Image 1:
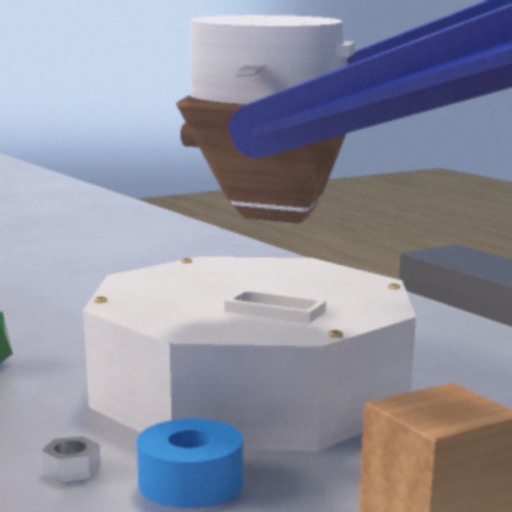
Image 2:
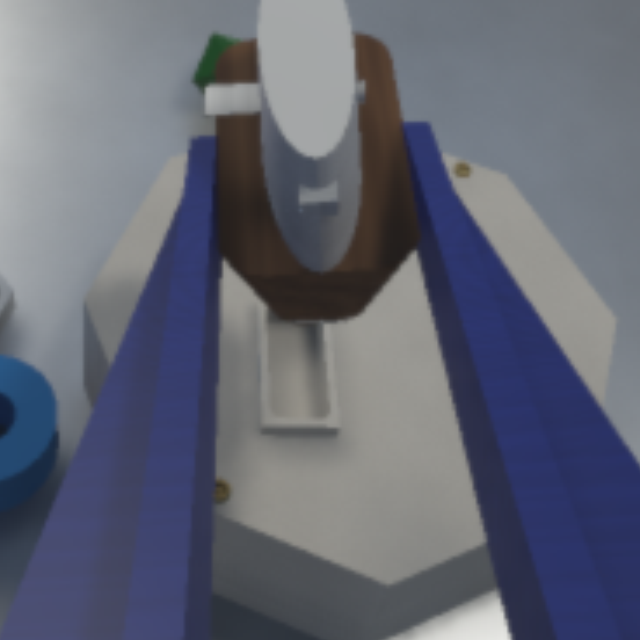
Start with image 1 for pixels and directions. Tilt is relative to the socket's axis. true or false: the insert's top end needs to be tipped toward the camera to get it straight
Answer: false
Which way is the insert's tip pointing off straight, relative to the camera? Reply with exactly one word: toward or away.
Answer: away
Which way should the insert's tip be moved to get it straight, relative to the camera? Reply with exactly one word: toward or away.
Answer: toward
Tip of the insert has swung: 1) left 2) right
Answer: 2
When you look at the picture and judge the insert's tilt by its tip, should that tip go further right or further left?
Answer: The tip should go further left.
